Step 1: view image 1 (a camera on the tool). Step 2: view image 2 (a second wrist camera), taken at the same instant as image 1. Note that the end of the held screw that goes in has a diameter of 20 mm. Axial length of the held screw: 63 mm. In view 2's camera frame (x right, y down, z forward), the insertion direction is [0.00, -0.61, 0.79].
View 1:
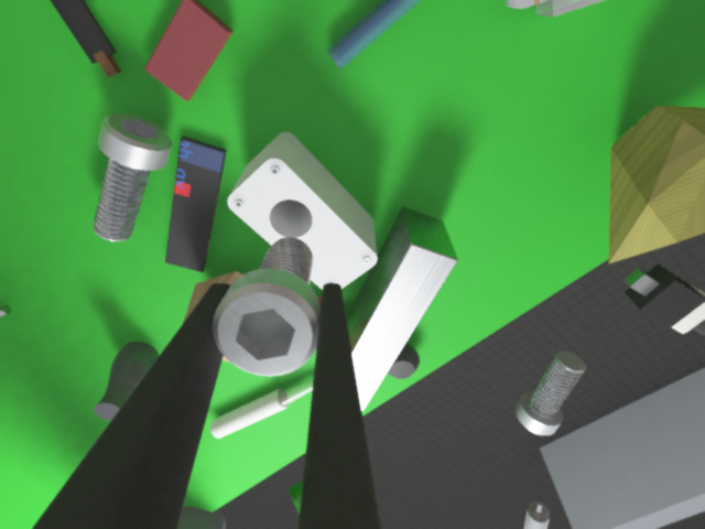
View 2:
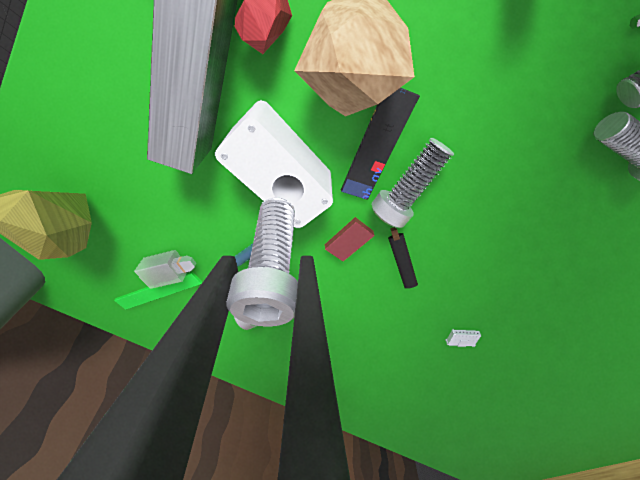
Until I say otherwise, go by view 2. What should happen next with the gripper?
Swing the held screw's back end 12° toward the camera, pivoting on its tip. Shift the held screw 3.7 mm right and 2.4 mm away from the camera. Then push it straight in.
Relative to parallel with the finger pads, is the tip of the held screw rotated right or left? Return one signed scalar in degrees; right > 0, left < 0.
1
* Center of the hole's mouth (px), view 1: [291, 219]
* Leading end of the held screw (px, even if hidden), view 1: [290, 257]
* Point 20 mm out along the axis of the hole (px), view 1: [285, 240]
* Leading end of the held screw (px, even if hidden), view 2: [278, 209]
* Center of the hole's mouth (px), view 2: [288, 189]
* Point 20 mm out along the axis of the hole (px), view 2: [285, 205]
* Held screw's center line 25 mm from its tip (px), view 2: [272, 243]
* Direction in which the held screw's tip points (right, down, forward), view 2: [0.02, -0.76, 0.65]
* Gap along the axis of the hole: 29.4 mm
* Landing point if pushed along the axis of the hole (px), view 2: [283, 185]
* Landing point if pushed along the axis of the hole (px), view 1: [297, 225]
